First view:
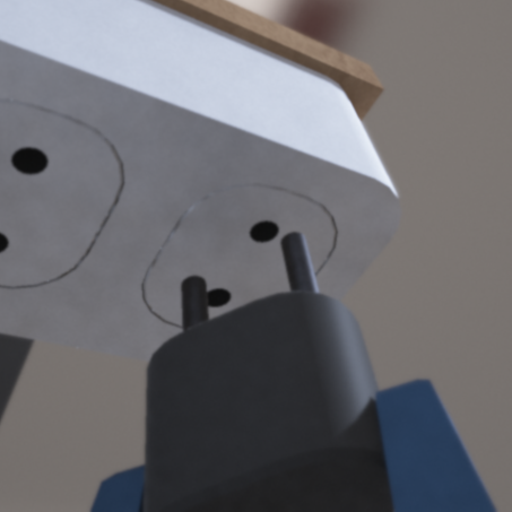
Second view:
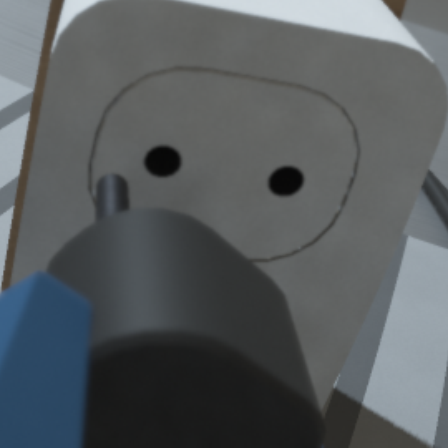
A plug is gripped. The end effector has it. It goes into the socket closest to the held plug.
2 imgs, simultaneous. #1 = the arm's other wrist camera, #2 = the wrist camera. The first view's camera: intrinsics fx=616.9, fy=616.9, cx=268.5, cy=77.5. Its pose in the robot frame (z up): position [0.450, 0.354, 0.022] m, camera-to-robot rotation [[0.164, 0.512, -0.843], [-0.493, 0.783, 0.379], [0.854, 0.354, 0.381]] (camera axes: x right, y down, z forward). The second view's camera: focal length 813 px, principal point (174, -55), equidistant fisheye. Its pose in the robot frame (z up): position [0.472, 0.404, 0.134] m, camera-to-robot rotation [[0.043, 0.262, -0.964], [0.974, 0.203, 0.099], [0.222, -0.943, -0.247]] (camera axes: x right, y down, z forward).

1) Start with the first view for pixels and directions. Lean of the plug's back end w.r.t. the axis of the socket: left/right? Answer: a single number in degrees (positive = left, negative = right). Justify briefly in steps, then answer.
Leading end at (242, 260)
30 mm back along its center line: (267, 440)
If it were straight, that would be at (272, 435)
The difference has a component of 5.1 px left
At about 7.69 px/mm, that's 5.1 / 7.69 = 0.7 mm
Its back end leans asin(0.7 / 30) = 1° that way, so its leading end points right
Answer: 1
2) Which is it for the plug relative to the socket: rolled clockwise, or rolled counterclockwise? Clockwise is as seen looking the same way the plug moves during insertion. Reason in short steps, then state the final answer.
Across its leading end, its midline runs from (182, 286) to (303, 234)
Matched to the socket, that would run from (211, 301) to (276, 215)
So it's rolled about 35° clockwise
Answer: Clockwise
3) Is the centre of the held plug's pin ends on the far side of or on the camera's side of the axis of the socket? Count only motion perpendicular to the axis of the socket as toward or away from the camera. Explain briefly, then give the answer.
The first view: leading end at (242, 260), socket at (240, 265)
The second view: leading end at (159, 225), socket at (225, 172)
Let g be the gap along the axis, d the offset away from the first view's camera, and s the offset to the right in the first view
s ≈ 0.6 mm
In the first view it looks -0.8 mm out along the axis: 0.75 g + 0.66 d = -0.8
In the second view it looks -10.5 mm across the axis (right is positive): 0.98 d - 0.2 s = -10.5
Solving: g = 8.3 mm, d = -10.6 mm
Answer: Camera's side
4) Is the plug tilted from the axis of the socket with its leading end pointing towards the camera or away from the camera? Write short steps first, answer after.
If it were straight, the plug would be seen about 48° from end-on
It's seen about 50° from end-on
Its back end leans 50 - 48 = 2° away from the camera, so its leading end points towards the camera
Answer: Towards
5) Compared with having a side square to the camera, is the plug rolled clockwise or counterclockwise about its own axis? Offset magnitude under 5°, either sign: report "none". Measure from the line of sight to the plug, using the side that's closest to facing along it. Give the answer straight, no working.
Counterclockwise
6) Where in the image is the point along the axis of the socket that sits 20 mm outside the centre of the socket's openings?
(255, 359)
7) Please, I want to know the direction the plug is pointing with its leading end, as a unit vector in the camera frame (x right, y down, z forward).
[-0.15, -0.54, 0.83]
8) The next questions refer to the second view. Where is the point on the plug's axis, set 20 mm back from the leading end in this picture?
(170, 318)
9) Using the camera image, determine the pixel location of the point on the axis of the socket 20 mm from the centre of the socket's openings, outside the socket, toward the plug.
(240, 251)
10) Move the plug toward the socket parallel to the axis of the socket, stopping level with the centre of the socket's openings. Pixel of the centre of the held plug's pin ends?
(157, 193)
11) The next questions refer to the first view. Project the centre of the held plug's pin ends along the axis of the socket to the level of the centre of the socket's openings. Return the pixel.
(236, 225)
